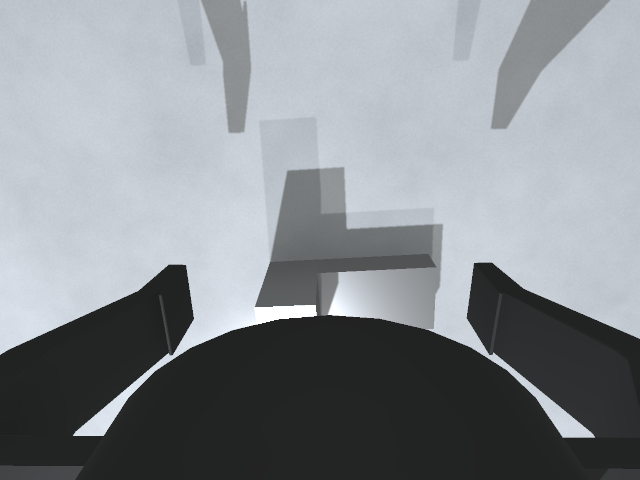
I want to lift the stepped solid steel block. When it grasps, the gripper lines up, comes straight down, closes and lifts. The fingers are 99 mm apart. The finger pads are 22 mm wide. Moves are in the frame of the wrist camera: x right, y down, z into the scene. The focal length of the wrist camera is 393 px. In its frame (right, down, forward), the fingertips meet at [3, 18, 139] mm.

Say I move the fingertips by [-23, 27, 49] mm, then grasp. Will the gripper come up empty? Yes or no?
No

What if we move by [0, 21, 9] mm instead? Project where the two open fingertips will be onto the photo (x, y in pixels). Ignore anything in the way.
[197, 344] and [461, 343]

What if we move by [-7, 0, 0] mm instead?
[171, 292] and [450, 291]

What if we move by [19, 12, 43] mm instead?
[260, 305] and [474, 304]

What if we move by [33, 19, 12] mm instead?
[284, 336] and [543, 336]

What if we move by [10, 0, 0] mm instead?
[218, 292] and [498, 291]

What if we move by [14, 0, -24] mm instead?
[212, 303] and [551, 301]
